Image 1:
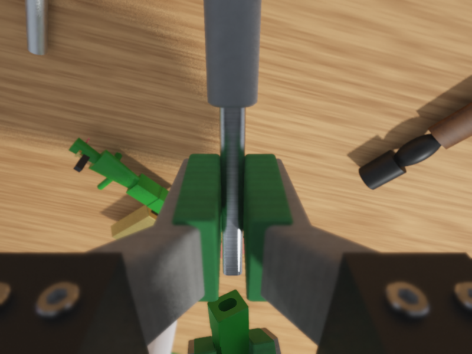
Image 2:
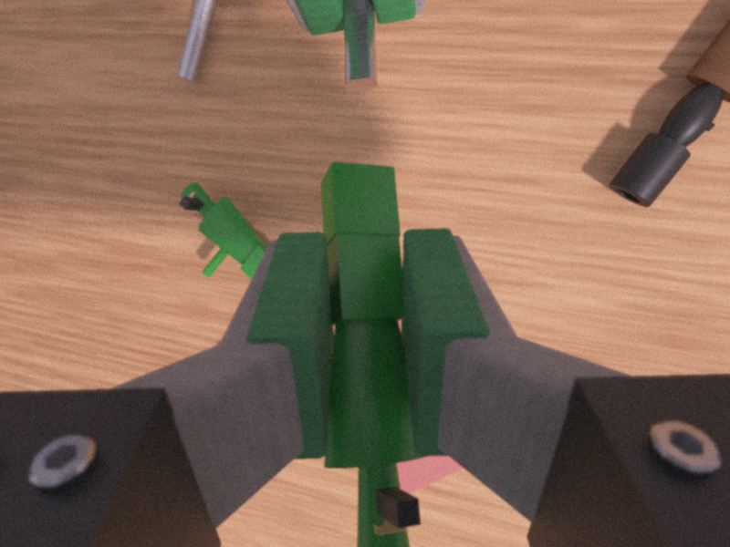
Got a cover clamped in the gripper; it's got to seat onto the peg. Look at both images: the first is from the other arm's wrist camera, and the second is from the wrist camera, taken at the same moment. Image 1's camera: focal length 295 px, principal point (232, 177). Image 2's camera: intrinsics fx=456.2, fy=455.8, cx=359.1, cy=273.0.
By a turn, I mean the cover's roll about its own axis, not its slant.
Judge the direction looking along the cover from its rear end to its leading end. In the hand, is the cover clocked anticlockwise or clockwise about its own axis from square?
clockwise
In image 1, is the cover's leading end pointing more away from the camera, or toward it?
toward
